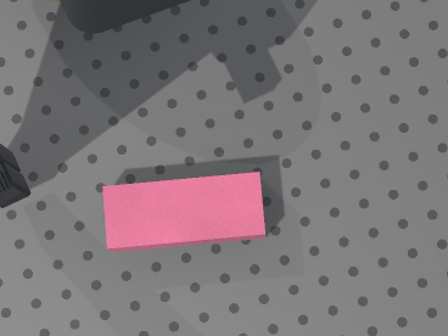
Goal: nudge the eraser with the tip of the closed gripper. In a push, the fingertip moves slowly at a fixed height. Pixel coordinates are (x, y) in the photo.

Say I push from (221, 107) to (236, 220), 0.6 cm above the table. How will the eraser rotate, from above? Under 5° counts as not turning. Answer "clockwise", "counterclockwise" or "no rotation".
clockwise
